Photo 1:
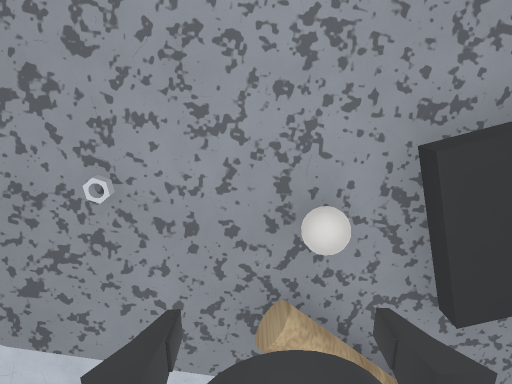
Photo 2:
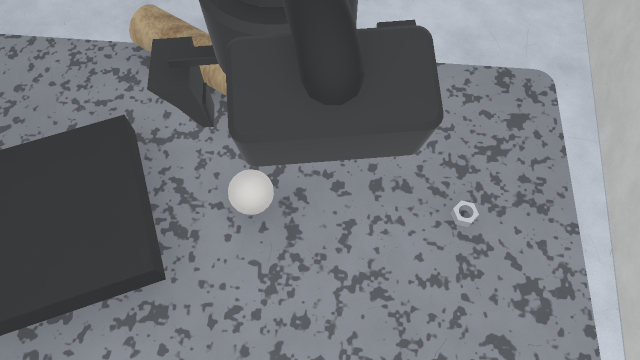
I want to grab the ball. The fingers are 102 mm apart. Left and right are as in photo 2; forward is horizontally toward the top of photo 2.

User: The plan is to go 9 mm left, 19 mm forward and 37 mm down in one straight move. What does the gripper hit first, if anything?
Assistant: Nothing
